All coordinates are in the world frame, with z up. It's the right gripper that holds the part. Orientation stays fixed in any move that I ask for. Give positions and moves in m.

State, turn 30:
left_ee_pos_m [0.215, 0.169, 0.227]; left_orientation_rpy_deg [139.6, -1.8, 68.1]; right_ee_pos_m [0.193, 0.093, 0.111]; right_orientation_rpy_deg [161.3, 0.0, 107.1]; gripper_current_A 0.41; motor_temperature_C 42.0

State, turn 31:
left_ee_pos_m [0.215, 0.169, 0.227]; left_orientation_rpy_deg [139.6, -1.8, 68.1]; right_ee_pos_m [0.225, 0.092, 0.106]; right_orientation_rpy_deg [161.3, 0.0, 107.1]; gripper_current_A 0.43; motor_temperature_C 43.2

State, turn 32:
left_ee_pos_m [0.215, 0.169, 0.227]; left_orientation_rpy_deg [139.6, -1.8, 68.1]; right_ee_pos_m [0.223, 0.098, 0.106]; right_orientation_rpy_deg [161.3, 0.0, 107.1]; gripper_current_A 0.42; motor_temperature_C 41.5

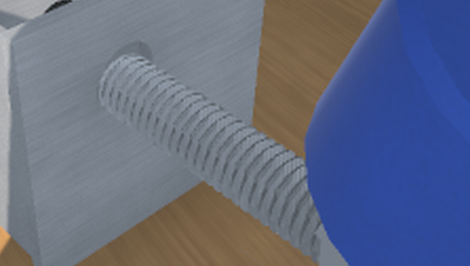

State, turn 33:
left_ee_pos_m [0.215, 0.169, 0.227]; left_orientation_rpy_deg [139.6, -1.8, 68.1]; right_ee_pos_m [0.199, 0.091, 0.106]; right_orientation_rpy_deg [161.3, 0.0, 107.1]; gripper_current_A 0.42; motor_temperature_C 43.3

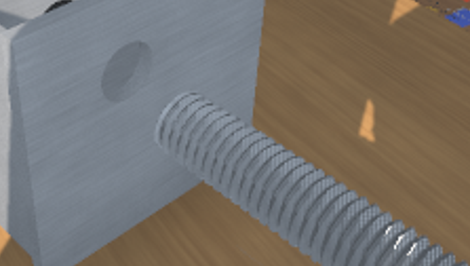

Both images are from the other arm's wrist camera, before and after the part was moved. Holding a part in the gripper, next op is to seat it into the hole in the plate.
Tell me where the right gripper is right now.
[0.199, 0.091, 0.106]
